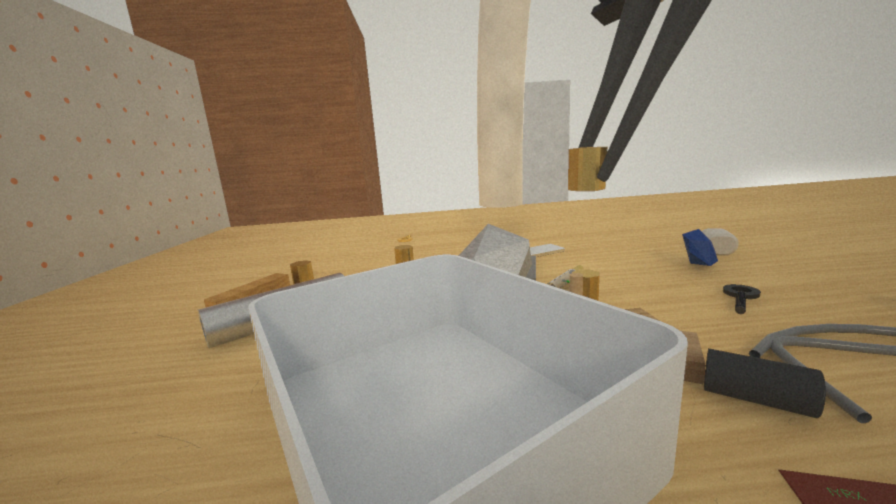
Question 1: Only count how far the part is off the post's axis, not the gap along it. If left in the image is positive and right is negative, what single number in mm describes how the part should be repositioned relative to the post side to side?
+4.3 mm
